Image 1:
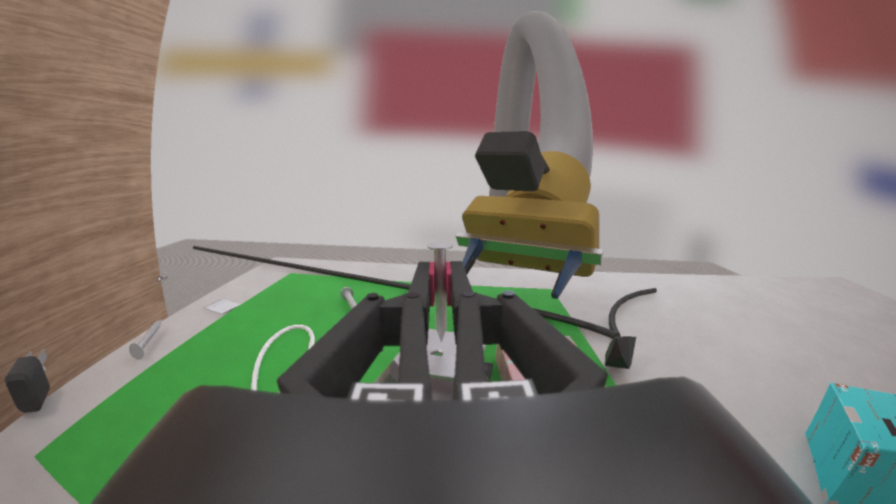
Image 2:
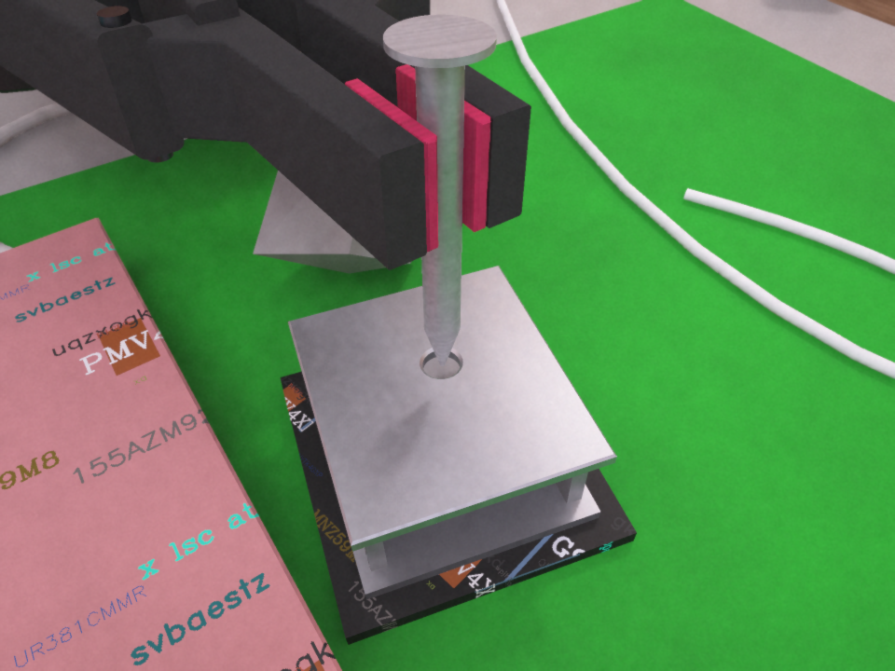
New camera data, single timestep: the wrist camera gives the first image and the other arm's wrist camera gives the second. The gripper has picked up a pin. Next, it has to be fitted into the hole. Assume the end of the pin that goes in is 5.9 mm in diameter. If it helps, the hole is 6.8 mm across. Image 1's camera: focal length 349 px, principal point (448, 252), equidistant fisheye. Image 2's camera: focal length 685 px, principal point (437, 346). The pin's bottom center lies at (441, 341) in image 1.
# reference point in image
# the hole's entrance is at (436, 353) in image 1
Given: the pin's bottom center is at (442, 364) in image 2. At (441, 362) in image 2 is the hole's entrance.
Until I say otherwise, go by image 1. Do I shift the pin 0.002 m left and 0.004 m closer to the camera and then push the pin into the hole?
Not yet. Tilt the pin's tail end 3° right, pivoting on its bottom. Then make that move, and push it straight in.
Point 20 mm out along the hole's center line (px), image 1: (438, 319)
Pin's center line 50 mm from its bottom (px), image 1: (439, 253)
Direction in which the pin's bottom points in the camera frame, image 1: [0.01, 0.97, 0.26]
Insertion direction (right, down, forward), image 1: [-0.04, 0.97, 0.23]
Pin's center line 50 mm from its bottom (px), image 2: (440, 73)
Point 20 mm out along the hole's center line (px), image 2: (437, 280)
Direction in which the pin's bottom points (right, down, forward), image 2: [0.01, 0.70, 0.71]
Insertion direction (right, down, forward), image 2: [0.04, 0.66, 0.75]
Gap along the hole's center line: 0.005 m
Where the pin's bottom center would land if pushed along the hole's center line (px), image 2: (443, 382)
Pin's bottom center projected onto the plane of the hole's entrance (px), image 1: (441, 349)
